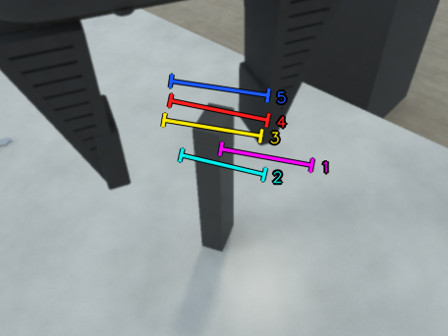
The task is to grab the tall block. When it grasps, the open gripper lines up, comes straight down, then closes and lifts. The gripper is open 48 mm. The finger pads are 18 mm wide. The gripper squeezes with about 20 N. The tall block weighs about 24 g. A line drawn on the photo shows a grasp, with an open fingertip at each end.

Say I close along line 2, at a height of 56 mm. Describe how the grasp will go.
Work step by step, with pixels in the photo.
Open fingertips: (181, 155) and (264, 174)
Way in: clear.
The fingers overlap it by 38 mm from their tips.
Width at the pads: 12 mm
Once gripped, the pads press on it head-on.
Weight: about 24 g
Center of mass: (216, 184), 7 mm horizontally from the middle of where it's gripped
The pads can hold that.
Answer: It's held firmly, and lifts cleanly.
